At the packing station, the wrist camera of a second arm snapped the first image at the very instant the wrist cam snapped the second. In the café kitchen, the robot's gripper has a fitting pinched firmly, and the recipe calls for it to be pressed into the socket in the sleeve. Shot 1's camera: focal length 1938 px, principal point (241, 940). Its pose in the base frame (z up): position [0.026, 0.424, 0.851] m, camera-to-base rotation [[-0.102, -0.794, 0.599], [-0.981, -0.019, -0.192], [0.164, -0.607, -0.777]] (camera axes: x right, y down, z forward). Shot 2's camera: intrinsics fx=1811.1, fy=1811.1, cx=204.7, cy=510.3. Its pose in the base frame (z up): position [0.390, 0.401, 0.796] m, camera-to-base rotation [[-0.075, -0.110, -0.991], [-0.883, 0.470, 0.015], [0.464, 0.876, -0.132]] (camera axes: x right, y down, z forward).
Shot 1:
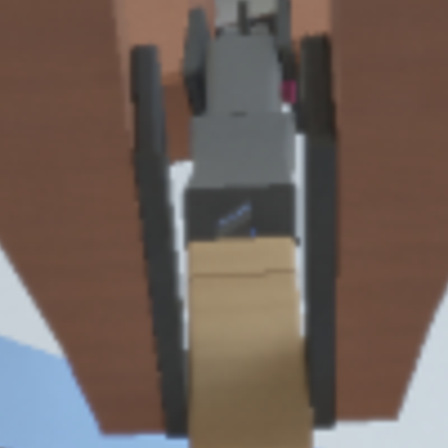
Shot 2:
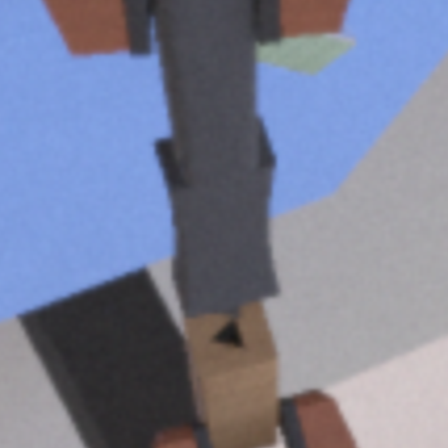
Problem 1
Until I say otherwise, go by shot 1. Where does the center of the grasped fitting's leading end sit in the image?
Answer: (239, 238)
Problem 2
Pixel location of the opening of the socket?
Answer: (242, 286)
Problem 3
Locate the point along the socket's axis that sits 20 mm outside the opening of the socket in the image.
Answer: (237, 189)
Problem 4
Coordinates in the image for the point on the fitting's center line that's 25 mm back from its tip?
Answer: (242, 160)
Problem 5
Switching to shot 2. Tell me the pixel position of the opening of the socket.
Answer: (229, 335)
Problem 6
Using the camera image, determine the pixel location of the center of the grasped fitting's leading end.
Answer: (227, 307)
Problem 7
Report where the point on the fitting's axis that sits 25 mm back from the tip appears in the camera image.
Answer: (217, 186)
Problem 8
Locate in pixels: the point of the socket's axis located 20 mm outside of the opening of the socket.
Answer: (224, 270)
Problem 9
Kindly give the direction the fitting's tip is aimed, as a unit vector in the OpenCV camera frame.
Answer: [0.05, 0.39, 0.92]
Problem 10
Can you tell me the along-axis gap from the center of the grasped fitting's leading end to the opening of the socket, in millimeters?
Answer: 9.3
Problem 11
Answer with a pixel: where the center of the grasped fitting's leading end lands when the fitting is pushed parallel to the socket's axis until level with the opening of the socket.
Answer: (230, 336)
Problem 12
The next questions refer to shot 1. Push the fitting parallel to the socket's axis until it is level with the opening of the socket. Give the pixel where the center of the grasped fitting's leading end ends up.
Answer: (242, 285)
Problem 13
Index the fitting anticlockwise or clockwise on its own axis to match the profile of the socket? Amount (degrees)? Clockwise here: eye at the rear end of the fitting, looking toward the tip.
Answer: Can't tell exactly from this view: probably between 4° clockwise and 24° anticlockwise. I'd look again from closer, or from another side.
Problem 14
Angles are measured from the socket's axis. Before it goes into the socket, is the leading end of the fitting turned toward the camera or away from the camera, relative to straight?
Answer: toward
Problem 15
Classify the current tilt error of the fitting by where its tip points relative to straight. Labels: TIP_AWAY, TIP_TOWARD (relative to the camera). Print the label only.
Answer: TIP_TOWARD
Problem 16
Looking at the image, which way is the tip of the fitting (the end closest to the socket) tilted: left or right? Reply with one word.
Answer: left
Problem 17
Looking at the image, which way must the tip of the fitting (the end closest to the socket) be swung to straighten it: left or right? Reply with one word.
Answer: right
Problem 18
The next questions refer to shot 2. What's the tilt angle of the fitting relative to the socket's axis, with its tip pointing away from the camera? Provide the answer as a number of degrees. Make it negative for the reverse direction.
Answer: -8
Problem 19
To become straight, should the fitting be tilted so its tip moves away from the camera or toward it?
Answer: It should be tilted so its tip moves away from the camera.
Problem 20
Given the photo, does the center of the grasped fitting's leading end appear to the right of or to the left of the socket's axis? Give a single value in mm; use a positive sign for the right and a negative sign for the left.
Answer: 0.0
